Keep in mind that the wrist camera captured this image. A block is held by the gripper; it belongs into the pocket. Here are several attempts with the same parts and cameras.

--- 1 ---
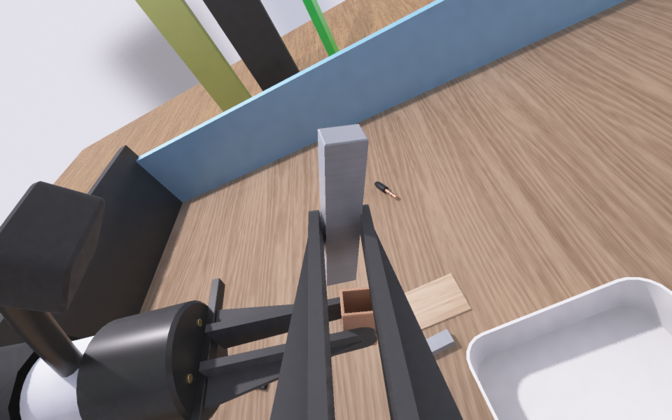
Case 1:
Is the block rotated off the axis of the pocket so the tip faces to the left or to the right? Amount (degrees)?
3.4° left
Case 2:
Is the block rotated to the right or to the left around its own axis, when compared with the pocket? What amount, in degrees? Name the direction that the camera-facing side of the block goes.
9.9° right
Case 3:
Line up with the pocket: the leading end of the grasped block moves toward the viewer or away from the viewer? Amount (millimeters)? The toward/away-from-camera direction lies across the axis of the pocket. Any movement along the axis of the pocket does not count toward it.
0.1 mm toward
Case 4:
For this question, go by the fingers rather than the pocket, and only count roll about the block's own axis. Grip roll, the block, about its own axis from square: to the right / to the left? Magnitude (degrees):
9.9° right
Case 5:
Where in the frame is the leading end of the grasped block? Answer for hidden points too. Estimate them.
[338, 274]
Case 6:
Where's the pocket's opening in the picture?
[359, 300]

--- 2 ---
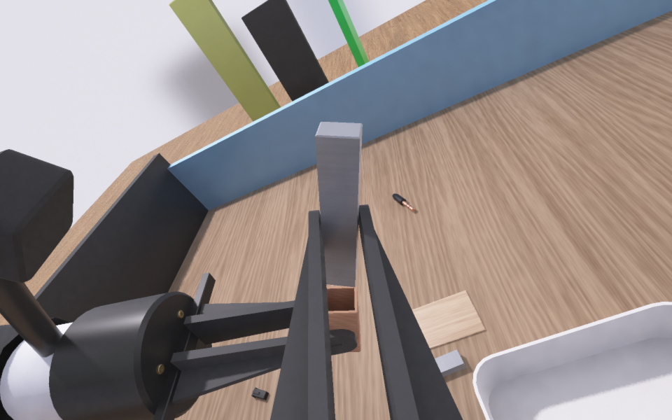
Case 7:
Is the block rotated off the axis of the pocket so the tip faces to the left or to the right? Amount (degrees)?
3.8° left
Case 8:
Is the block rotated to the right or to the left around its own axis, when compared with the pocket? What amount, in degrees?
6.5° left
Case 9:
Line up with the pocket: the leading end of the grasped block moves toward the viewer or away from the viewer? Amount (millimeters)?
2.6 mm toward
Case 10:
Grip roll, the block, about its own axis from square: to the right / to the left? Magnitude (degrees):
11.8° left
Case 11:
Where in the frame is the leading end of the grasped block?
[341, 277]
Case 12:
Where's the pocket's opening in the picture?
[337, 299]

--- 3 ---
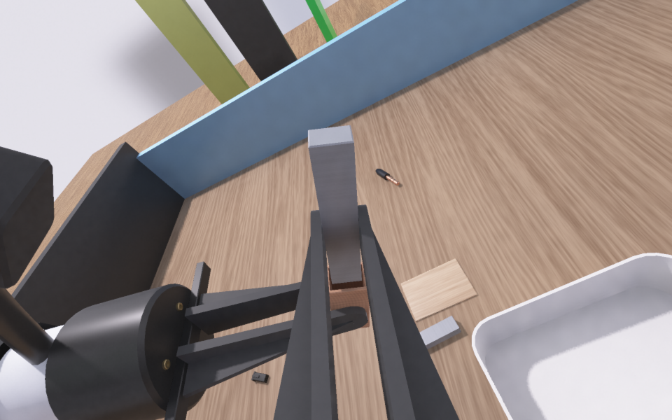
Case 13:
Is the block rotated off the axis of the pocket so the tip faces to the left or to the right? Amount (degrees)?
0.0°
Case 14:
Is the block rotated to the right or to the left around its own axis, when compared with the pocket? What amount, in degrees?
0.0°
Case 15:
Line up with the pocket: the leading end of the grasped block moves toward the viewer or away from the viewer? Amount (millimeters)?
0.0 mm
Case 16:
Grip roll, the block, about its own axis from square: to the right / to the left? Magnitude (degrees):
0.0°
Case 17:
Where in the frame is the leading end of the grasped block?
[345, 273]
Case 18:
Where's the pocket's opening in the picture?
[346, 276]

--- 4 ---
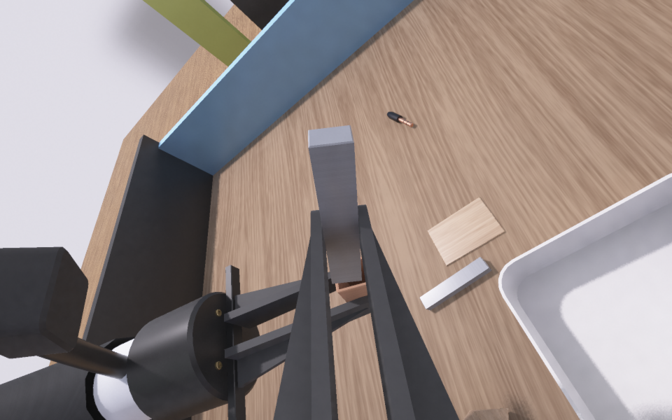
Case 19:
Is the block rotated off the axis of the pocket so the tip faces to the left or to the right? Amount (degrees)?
11.8° left
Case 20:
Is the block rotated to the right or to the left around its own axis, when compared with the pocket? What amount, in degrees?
2.8° left
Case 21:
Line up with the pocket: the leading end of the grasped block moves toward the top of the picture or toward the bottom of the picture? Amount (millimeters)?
4.9 mm up
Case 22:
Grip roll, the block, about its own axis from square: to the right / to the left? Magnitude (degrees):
0.0°
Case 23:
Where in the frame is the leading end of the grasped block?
[345, 273]
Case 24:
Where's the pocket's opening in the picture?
[352, 273]

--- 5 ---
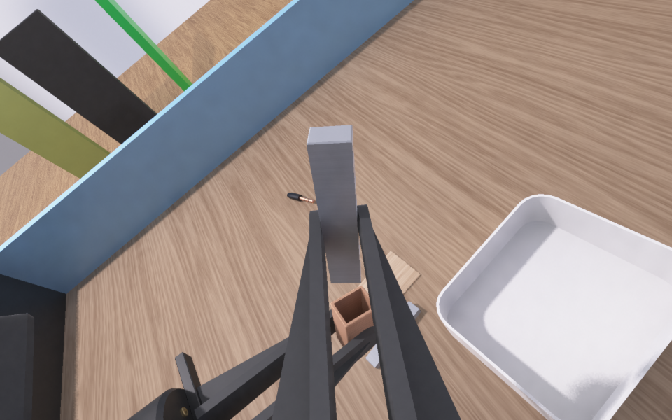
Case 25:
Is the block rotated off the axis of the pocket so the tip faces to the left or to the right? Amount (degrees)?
0.0°
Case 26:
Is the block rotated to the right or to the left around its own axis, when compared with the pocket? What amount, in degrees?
32.9° left
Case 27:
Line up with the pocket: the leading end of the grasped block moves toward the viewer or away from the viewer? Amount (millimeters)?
4.7 mm toward
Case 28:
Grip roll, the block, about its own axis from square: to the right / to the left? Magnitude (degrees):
6.6° left
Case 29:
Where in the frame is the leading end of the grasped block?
[346, 274]
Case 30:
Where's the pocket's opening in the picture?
[354, 305]

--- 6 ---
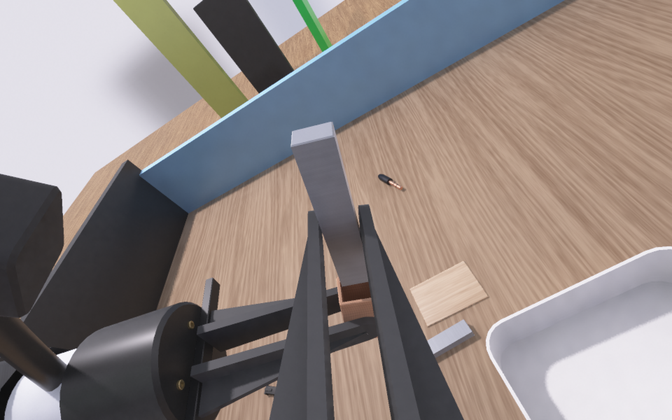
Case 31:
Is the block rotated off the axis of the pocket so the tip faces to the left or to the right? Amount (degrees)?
5.4° right
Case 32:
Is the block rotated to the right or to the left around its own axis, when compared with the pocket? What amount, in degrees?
1.9° left
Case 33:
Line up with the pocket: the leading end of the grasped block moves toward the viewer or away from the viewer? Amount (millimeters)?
2.7 mm toward
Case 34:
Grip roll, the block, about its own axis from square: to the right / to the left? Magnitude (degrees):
0.4° left
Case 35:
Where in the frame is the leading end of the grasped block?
[355, 275]
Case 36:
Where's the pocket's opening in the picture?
[358, 287]
